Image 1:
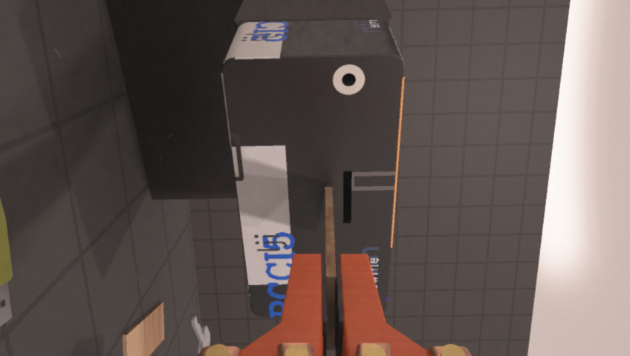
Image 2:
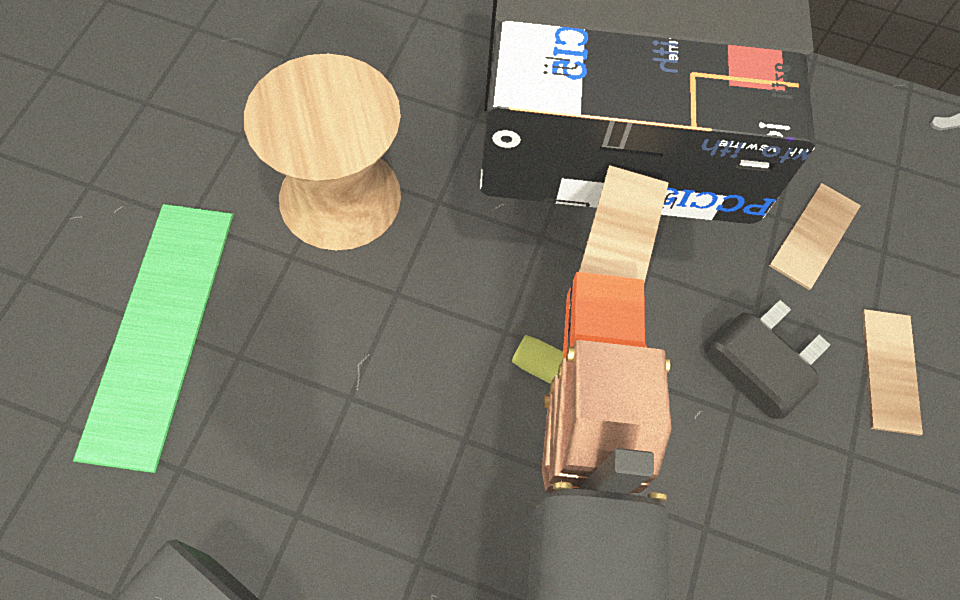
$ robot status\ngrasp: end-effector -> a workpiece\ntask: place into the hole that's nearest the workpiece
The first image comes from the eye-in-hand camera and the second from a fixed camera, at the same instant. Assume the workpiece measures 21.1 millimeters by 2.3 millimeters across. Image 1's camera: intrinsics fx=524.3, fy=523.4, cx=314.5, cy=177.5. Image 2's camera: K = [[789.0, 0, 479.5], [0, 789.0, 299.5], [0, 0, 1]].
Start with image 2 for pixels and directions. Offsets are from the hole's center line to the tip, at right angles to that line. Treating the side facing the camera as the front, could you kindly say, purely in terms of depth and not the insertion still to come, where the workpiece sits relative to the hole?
Behind it

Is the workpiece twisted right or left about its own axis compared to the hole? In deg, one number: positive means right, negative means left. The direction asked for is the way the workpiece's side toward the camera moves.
+1

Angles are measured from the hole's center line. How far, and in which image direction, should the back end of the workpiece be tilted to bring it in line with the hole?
11° to the right

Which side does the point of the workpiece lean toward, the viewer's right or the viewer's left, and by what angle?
The viewer's right, 11°
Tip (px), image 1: (328, 215)
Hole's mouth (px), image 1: (347, 197)
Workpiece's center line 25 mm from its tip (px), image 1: (329, 251)
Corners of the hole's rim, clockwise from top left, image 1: (343, 171), (352, 170), (351, 223), (343, 223)
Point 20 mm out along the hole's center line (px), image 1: (350, 234)
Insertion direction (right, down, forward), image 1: [0.00, -0.53, 0.85]
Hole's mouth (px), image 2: (631, 152)
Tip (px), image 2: (638, 175)
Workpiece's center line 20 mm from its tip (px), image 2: (625, 223)
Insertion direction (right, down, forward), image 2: [0.10, -0.91, 0.41]
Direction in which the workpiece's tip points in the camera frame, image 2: [0.29, -0.87, 0.40]
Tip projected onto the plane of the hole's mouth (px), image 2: (638, 164)
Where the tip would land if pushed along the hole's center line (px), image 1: (328, 207)

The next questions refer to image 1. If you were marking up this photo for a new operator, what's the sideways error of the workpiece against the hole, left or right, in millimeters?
Left, 6.8 mm
